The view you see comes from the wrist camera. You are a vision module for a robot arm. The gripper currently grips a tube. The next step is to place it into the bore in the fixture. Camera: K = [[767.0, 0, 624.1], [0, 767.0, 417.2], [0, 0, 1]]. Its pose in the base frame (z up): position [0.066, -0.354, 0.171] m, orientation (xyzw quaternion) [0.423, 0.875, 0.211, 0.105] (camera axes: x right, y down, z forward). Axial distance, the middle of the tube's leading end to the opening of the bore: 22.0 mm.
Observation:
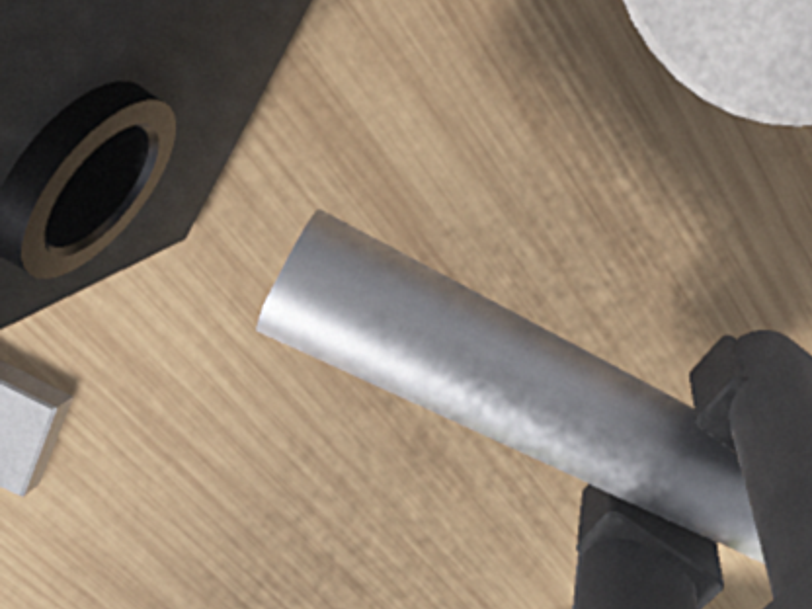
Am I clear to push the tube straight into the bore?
Not yet. Swing the tube's back end 8 deg toward the bottom of the picture and 4 deg to the near side, pivoting on its leading end. Move the tube 4 mm toward the bottom of the picture and 2 mm to the far side. Then guide it straight in.
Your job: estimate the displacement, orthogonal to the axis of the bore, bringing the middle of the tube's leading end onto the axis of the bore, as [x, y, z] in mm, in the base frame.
[4.9, 0.0, 0.3]
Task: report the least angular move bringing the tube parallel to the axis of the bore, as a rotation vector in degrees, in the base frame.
[8, 0, -5]
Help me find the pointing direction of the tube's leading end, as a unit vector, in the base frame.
[0.09, -0.99, 0.13]
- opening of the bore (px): x=104, y=191
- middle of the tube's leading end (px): x=288, y=269
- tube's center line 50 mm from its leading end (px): x=616, y=432
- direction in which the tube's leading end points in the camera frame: [-0.83, -0.42, -0.36]
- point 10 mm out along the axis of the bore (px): x=182, y=242
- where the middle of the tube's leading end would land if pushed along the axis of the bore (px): x=121, y=158
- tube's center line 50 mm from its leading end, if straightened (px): x=600, y=477
